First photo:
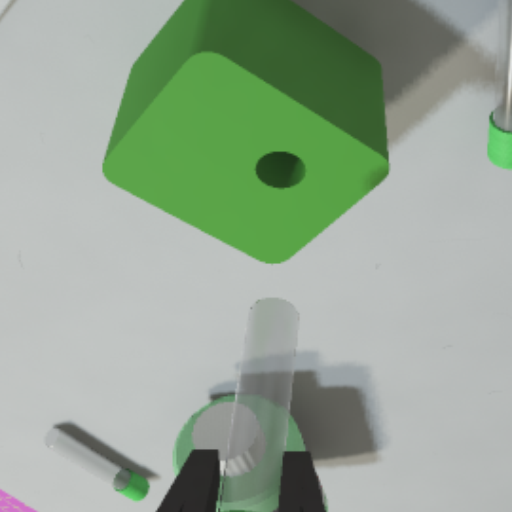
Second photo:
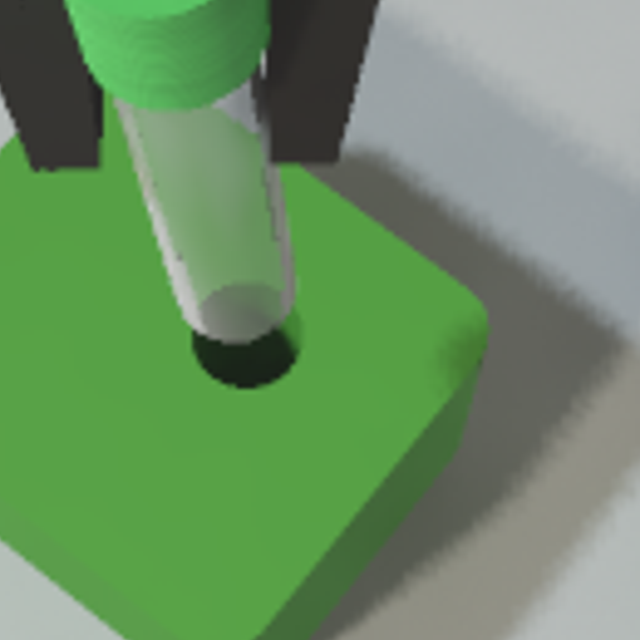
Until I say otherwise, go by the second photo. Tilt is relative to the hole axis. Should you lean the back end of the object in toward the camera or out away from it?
toward
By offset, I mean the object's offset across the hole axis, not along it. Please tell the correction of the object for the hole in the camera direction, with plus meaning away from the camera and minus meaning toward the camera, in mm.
+6.7 mm
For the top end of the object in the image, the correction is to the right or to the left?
right
